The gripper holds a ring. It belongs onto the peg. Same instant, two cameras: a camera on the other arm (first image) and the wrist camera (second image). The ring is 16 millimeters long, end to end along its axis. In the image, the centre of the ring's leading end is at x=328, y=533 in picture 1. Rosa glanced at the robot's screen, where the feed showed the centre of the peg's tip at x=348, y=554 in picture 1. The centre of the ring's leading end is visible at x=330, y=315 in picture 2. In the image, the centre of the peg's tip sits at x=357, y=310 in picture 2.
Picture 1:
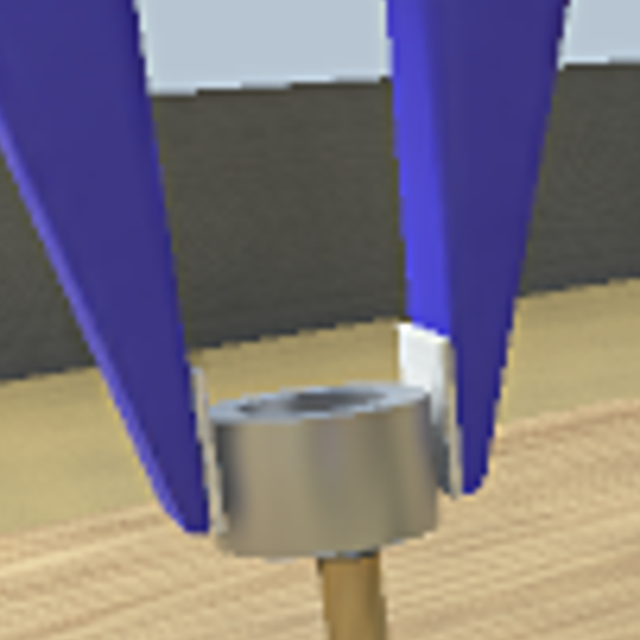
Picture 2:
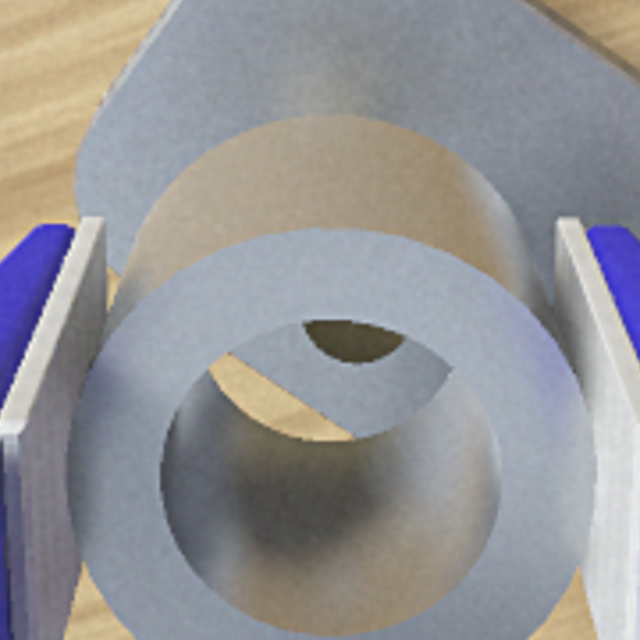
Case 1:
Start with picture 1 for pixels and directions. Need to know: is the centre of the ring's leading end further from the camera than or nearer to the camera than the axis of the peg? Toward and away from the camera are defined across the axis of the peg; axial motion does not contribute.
Further
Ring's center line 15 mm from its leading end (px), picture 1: x=312, y=408
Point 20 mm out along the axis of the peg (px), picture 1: x=328, y=387
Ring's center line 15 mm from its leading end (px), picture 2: x=331, y=471
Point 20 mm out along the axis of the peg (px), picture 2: x=366, y=524
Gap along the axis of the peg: 0.0027 m
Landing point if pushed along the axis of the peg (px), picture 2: x=330, y=294
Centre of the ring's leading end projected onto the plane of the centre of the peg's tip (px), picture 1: x=330, y=555
